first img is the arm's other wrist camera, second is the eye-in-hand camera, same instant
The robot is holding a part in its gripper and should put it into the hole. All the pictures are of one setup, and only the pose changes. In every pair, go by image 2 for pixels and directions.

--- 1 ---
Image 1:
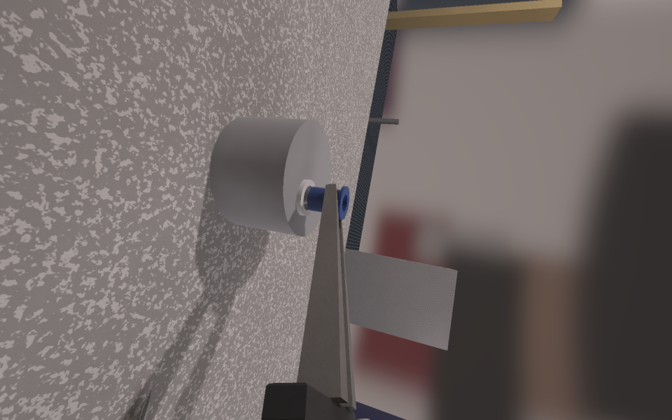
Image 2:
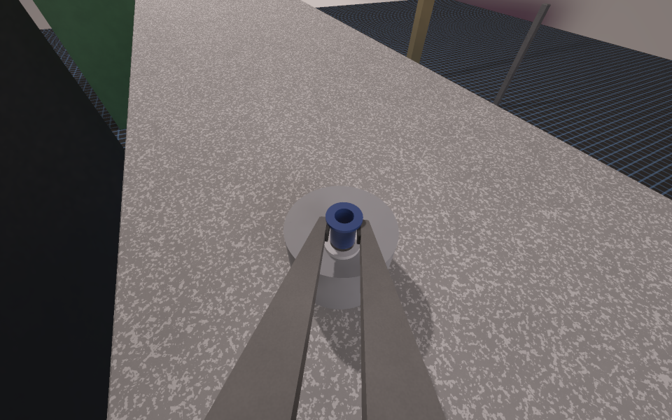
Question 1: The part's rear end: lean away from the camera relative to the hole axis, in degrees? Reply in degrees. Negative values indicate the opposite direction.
0
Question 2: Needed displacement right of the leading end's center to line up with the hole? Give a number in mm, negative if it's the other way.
0
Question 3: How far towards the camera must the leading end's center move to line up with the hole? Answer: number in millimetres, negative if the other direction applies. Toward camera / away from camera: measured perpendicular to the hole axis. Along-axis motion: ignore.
0
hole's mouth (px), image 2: (342, 240)
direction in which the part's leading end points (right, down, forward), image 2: [-0.02, 0.66, 0.75]

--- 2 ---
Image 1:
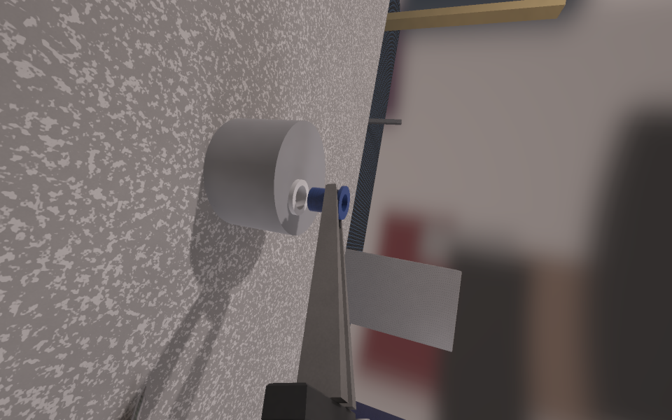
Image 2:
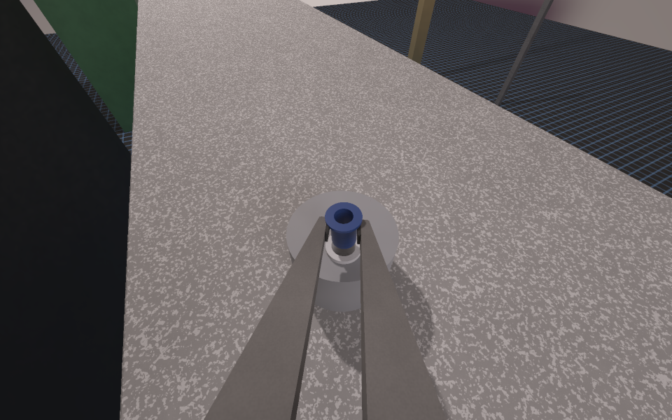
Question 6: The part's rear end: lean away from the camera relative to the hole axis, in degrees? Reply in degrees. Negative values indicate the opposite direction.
-1
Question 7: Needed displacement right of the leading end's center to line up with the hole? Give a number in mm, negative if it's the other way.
0
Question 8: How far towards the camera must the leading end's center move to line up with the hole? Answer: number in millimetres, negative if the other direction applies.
0
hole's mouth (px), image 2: (343, 245)
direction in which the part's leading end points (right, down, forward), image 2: [0.03, 0.65, 0.76]
